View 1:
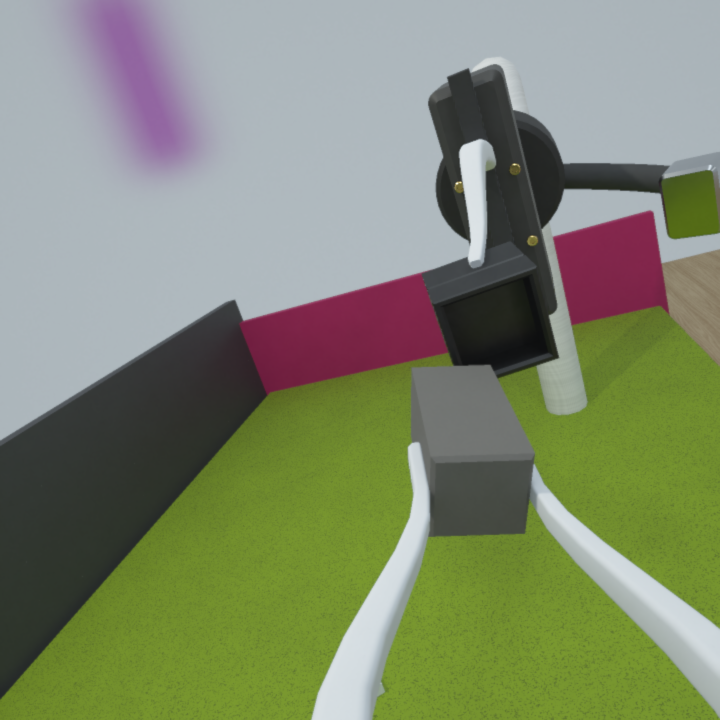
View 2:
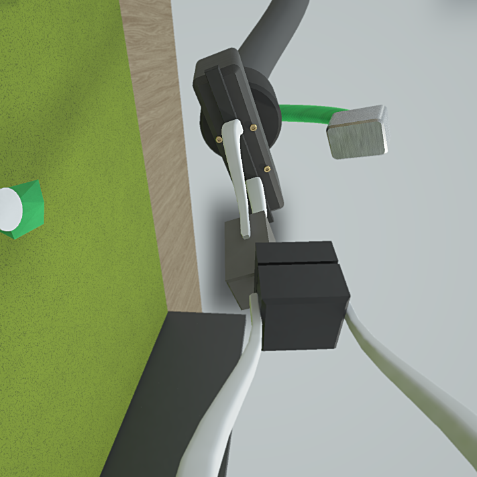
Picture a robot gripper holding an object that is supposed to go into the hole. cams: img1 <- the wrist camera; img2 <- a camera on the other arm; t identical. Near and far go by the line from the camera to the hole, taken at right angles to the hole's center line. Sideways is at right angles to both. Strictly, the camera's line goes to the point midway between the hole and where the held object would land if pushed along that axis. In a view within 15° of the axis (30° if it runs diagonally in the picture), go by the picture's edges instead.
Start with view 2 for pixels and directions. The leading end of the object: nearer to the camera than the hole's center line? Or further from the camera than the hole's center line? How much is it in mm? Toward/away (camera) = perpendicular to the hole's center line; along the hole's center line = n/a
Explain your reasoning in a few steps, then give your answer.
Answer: View 2: tip at (256, 291), hole at (290, 268)
View 1: tip at (448, 399), hole at (497, 331)
Let g be the gap along the axis, d the offset away from view 2's camera, and s the offset to the right in view 2
s ≈ -15.7 mm
In view 2 it looks -7.5 mm out along the axis: 0.71 g - 0.7 d - 0.05 s = -7.5
In view 1 it looks -21.4 mm across the axis (right is positive): -0.93 d + 0.38 s = -21.4
Solving: g = 4.7 mm, d = 16.6 mm
Answer: further, 16.6 mm
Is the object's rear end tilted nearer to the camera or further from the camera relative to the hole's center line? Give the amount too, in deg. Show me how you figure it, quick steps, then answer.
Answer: Tip at (256, 291)
30 mm back along its center line: (252, 247)
If it were straight, that would be at (252, 247)
The difference has a component of 0.0 px nearer to the camera
At about 1.47 px/mm, that's 0.0 / 1.47 = 0.0 mm
Its rear end leans asin(0.0 / 30) = 0° that way
Answer: 0 degrees
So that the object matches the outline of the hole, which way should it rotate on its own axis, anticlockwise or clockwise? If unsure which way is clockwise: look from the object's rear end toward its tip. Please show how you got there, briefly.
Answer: Across its tip, its midline runs from (235, 297) to (277, 286)
Matched to the hole, that would run from (234, 292) to (278, 291)
So it's rolled about 19° clockwise
Answer: anticlockwise
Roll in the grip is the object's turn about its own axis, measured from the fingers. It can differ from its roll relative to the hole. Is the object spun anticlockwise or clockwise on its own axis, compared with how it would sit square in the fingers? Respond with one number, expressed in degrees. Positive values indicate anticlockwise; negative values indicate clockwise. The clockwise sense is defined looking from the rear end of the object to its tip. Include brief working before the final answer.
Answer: Across its tip, its midline runs from (235, 297) to (277, 286)
Square in the fingers, that would run from (235, 297) to (277, 286)
So it's rolled about 0°
Answer: 0
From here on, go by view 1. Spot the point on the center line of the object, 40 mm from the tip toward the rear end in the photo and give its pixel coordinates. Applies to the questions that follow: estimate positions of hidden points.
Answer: (476, 487)
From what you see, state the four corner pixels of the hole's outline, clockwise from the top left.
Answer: (443, 308), (530, 277), (549, 354), (468, 381)
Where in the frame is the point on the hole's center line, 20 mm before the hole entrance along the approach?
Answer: (516, 362)
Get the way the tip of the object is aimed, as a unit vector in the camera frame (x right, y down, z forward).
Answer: [-0.01, -0.43, 0.90]
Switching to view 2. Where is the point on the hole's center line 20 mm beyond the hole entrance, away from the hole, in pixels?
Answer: (283, 236)
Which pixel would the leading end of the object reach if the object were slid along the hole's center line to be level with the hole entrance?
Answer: (257, 299)
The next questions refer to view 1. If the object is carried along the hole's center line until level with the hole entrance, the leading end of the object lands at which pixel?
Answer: (446, 391)
